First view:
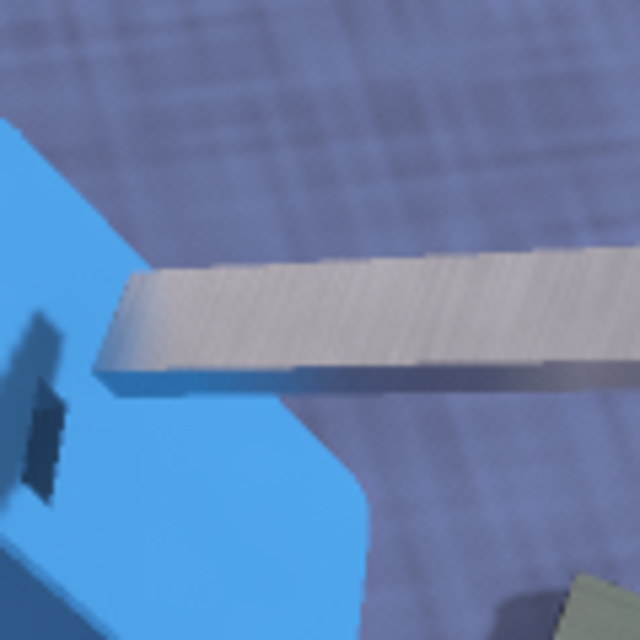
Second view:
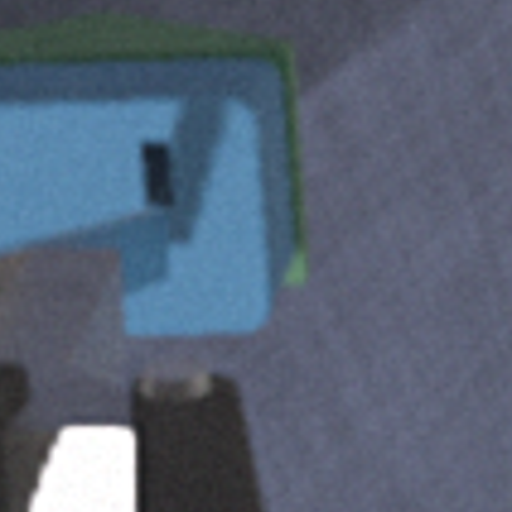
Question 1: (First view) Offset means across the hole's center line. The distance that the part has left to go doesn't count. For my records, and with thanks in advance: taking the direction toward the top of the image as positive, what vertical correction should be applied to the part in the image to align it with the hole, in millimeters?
-6 mm

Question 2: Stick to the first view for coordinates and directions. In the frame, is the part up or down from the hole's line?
It's up from the line in the frame.

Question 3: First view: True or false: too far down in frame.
False

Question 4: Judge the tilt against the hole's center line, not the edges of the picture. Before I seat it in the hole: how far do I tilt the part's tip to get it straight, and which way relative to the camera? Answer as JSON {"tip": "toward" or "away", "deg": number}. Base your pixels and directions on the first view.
{"tip": "toward", "deg": 8}

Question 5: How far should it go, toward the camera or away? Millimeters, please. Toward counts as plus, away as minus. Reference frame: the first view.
+4 mm

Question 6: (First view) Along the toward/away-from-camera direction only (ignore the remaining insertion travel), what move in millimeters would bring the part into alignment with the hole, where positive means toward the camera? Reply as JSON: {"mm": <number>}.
{"mm": 4}

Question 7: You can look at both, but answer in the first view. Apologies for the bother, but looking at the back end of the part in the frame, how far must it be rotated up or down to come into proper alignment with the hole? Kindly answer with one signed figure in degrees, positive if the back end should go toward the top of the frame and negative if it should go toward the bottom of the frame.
+10°

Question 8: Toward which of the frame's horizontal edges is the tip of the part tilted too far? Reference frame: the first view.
Toward the top edge

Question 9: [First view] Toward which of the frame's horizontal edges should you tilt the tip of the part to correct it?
Toward the bottom edge
